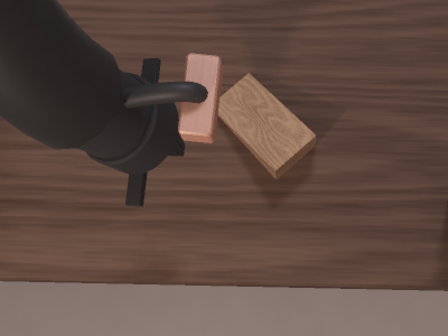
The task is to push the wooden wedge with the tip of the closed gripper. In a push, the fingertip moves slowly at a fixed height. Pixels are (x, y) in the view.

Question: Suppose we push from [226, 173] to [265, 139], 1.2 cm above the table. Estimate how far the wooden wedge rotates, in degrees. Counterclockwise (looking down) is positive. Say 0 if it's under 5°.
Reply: 0
